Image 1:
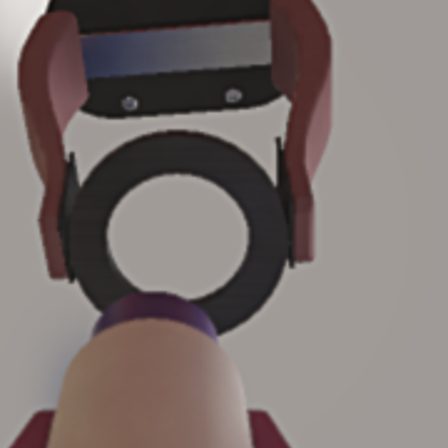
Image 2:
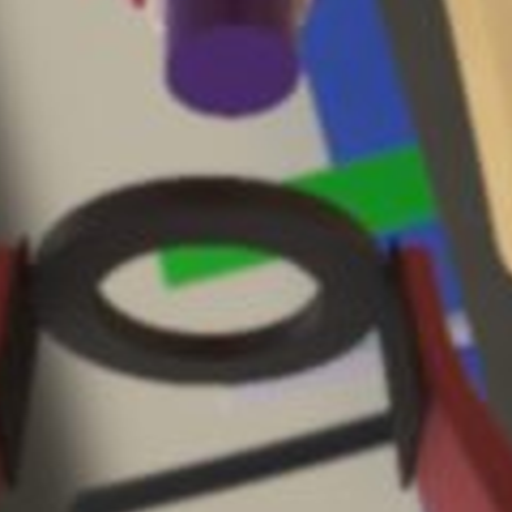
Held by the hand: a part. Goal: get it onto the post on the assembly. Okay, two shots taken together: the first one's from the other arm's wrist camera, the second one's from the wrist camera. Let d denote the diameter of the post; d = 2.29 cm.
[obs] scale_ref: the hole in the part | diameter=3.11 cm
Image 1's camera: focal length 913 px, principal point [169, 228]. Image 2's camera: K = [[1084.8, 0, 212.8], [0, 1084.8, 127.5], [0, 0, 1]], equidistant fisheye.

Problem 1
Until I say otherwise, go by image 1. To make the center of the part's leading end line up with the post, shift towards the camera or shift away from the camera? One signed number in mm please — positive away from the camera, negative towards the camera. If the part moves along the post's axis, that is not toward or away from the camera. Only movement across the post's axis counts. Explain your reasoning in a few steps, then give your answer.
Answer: Image 1: leading end at [177, 243], post at [153, 350]
Image 2: leading end at [209, 278], post at [233, 73]
Let g be the gap along the axis, d the offset away from image 1's camera, and s the offset to the right in image 1
s ≈ 4.5 mm
In image 1 it looks 23.2 mm out along the axis: 0.45 g - 0.89 d + 0.03 s = 23.2
In image 2 it looks 28.0 mm out along the axis: 0.74 g + 0.67 d + 0.03 s = 28.0
Solving: g = 41.9 mm, d = -4.7 mm
Final answer: 4.7

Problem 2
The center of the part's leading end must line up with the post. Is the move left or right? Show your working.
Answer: Leading end at [177, 243], post at [153, 350]
Gap along the axis ≈ 42.0 mm
Pushed straight on, it lands at [179, 326]
Its miss has a component of 25.8 px right
Scale that way ≈ 5.73 px/mm
Offset = 25.8 / 5.73 = 4.5 mm
Final answer: left
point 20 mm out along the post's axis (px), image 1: [155, 304]
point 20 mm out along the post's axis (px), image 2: [237, 170]
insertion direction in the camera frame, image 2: [-0.03, -0.77, 0.64]
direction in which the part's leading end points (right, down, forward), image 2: [0.00, -0.77, 0.64]
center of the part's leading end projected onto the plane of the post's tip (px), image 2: [203, 57]
